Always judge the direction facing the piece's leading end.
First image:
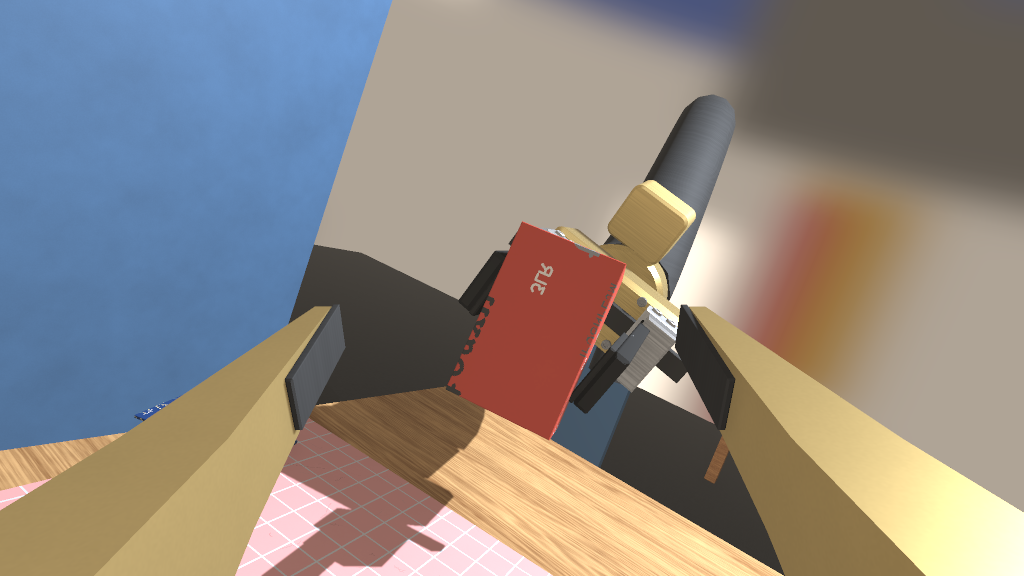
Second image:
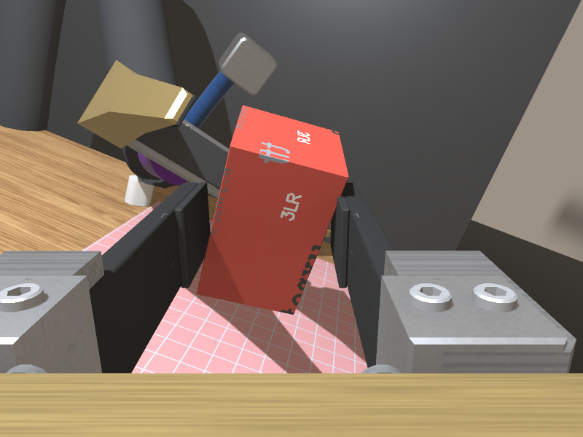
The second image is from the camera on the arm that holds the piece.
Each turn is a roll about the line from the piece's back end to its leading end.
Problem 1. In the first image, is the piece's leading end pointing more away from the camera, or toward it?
Toward
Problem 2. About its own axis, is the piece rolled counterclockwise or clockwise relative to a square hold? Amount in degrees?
Counterclockwise, 16°
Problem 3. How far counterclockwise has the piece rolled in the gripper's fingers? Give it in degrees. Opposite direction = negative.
+16
